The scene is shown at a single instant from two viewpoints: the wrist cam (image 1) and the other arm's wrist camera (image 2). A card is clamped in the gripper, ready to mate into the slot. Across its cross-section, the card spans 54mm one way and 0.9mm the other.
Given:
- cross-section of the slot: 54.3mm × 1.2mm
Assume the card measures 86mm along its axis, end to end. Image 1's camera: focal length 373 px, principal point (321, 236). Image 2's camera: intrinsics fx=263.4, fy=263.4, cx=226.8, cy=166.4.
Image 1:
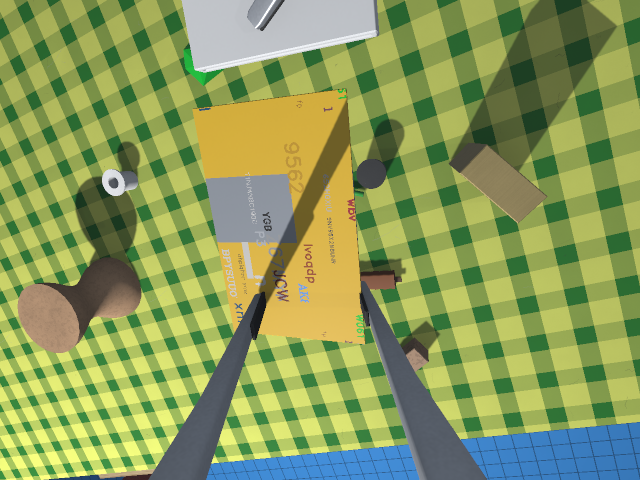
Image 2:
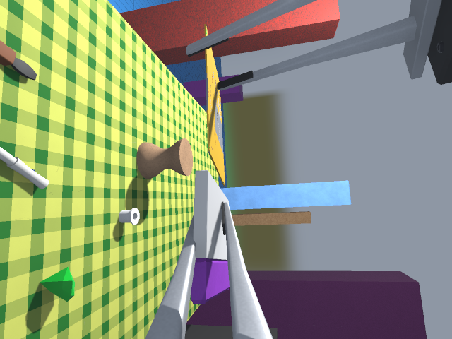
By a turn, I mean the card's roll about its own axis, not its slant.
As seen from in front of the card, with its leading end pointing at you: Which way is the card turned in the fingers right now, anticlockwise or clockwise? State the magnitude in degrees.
20.1 degrees clockwise
